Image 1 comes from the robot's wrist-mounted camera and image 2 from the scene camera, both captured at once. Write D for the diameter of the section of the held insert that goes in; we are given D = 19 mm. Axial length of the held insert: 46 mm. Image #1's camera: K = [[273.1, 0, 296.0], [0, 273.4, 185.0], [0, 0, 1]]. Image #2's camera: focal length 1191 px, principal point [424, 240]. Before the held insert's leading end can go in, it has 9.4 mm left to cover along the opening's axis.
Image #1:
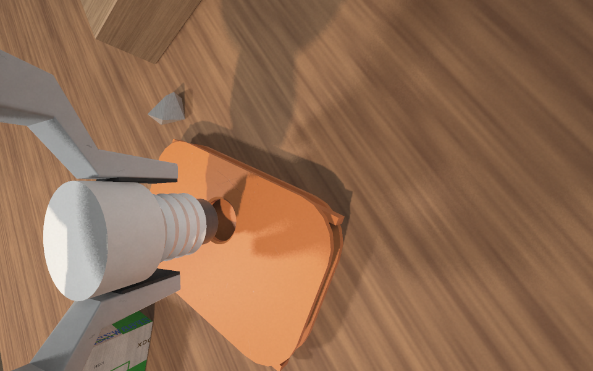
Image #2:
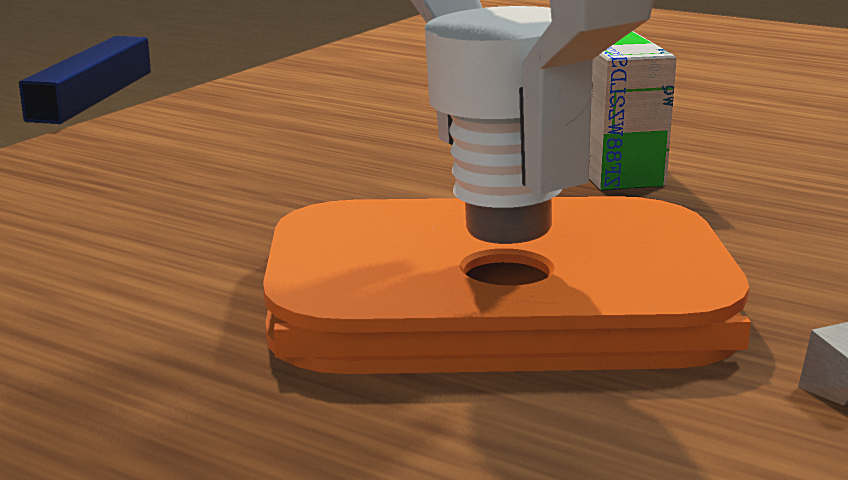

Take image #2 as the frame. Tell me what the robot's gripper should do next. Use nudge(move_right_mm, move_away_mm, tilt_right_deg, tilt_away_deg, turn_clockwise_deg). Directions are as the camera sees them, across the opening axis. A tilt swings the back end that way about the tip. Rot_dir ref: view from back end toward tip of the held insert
nudge(-0.2, 0.4, 3, 1, 0)
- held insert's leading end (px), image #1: [201, 221]
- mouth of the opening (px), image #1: [218, 220]
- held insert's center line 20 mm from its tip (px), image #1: [158, 227]
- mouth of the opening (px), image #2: [507, 266]
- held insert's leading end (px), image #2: [509, 228]
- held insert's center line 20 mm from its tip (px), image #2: [505, 141]
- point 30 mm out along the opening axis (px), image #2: [510, 138]
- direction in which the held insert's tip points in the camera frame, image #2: [0.06, 0.92, 0.38]
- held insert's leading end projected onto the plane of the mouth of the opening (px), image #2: [508, 267]
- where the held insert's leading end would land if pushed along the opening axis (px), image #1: [218, 219]
